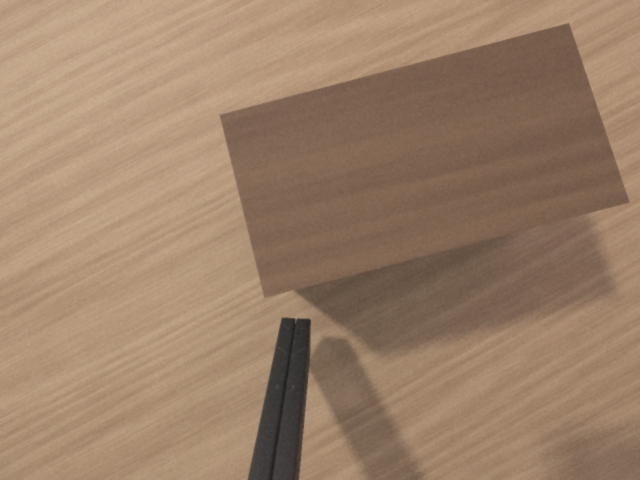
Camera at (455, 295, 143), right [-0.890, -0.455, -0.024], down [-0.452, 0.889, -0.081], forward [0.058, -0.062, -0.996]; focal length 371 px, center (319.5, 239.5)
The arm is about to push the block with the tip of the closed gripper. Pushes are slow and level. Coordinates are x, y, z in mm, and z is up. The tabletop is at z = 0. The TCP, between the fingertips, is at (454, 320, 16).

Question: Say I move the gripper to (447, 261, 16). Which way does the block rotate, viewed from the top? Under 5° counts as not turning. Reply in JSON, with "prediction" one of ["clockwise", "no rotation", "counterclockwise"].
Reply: {"prediction": "clockwise"}

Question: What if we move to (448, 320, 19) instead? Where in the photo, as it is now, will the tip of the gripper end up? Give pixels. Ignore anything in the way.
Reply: (313, 347)

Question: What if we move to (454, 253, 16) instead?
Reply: (384, 161)
